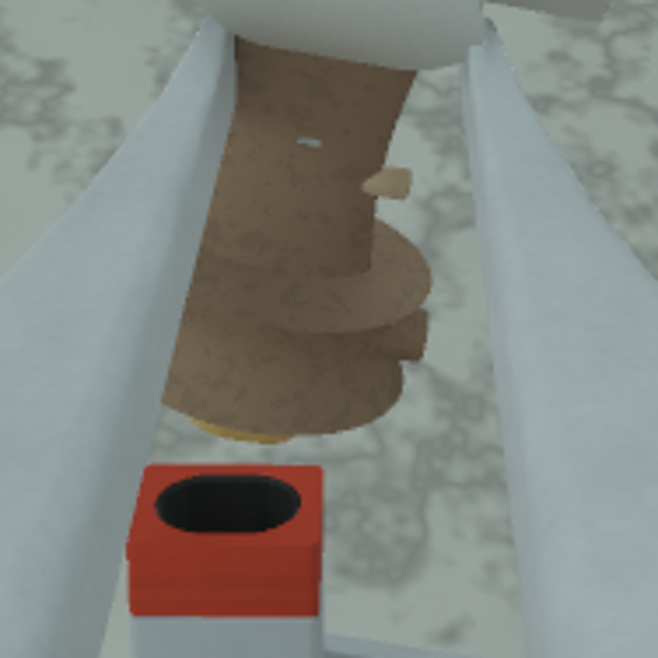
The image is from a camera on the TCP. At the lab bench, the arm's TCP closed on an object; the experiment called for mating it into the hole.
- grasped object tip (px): (245, 411)
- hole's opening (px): (228, 503)
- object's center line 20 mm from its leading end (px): (294, 196)
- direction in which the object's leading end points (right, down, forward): [-0.21, 0.84, 0.49]
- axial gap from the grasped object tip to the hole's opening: 11 mm
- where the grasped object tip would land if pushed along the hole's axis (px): (247, 539)
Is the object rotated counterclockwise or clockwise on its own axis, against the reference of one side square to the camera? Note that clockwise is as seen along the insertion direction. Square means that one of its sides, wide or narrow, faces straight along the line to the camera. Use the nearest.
counterclockwise
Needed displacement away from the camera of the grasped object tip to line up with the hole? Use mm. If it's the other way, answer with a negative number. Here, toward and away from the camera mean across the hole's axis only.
+5
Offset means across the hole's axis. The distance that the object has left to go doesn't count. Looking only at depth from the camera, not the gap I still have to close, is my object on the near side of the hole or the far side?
It's on the near side.
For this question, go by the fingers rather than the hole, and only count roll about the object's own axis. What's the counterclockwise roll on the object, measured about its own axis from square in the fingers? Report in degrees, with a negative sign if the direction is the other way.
+1
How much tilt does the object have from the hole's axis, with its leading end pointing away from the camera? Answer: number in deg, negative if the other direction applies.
+13
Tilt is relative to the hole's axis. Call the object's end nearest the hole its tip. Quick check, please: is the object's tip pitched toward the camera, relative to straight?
No
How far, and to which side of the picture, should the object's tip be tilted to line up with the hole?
11° to the right
